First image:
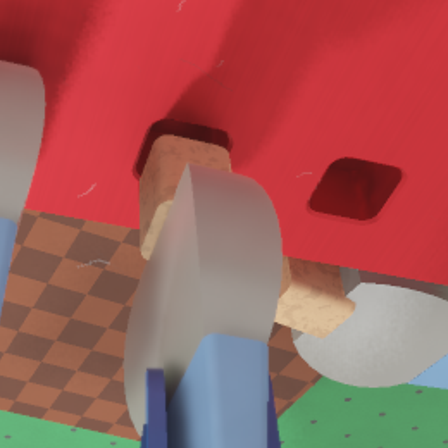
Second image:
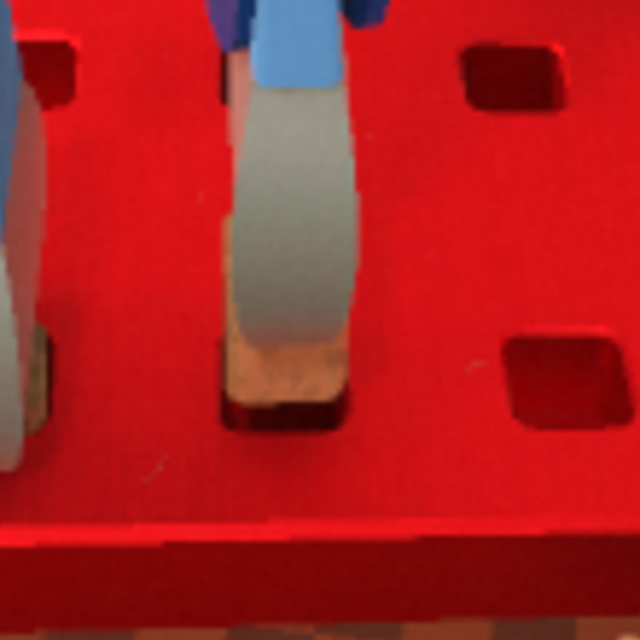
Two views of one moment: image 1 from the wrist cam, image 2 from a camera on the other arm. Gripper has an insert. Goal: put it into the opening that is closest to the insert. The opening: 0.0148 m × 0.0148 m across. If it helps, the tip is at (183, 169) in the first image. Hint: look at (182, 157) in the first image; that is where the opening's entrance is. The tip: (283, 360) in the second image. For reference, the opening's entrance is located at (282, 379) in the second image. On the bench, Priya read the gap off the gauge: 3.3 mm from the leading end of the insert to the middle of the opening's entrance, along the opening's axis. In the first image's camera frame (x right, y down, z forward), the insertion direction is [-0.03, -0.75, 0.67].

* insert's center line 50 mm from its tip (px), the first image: (203, 391)
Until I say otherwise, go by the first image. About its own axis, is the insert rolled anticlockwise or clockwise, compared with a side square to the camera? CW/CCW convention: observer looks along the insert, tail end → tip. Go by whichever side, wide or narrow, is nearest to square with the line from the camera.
clockwise
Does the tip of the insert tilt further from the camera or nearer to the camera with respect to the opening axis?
further
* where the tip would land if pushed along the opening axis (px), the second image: (282, 379)
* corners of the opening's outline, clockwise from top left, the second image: (220, 332), (340, 331), (346, 428), (220, 430)
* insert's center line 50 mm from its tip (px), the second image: (293, 18)
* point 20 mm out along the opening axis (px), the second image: (290, 262)
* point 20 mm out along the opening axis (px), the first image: (188, 237)
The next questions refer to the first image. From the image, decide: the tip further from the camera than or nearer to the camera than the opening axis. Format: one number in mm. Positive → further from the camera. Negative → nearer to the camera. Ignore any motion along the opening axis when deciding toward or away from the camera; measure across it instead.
0
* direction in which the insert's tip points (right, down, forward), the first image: [-0.02, -0.70, 0.72]
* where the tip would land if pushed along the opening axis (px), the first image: (182, 157)
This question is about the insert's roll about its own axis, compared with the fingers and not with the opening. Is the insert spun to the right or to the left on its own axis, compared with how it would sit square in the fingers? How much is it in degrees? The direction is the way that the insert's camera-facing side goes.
right, 15.5°
